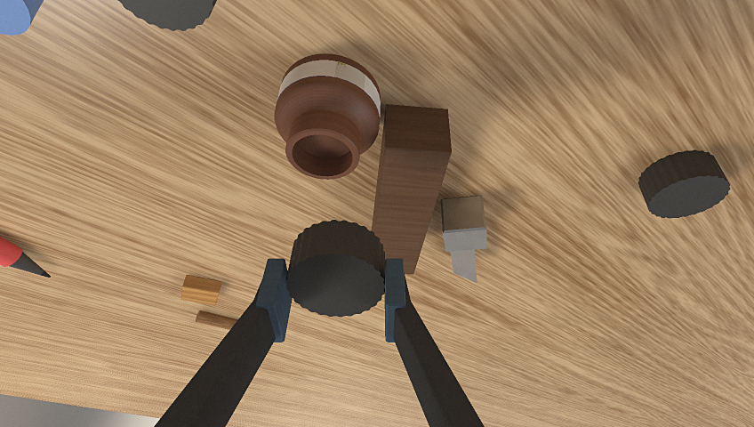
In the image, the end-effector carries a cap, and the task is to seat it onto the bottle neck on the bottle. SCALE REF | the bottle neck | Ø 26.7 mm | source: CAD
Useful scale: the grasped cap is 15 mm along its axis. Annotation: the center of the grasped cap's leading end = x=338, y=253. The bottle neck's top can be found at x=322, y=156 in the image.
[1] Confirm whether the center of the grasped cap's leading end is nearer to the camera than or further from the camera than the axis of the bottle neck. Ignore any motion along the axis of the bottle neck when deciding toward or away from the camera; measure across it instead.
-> further
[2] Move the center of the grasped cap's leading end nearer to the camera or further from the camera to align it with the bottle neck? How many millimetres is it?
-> 13.8 mm nearer
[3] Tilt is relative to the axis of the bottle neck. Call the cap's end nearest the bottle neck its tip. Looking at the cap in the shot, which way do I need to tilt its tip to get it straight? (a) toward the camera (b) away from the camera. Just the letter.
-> a
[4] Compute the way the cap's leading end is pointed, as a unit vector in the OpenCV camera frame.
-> [0.00, -0.66, 0.75]
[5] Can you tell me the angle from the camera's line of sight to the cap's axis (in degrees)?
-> 47
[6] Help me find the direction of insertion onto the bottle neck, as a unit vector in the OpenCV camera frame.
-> [0.03, -0.82, 0.58]
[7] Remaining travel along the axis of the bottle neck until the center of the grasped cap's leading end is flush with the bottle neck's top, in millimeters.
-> 31.3 mm
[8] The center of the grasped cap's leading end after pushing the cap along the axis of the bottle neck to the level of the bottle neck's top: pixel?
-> x=345, y=183
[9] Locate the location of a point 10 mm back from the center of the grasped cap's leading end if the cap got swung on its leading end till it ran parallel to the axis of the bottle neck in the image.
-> x=336, y=279
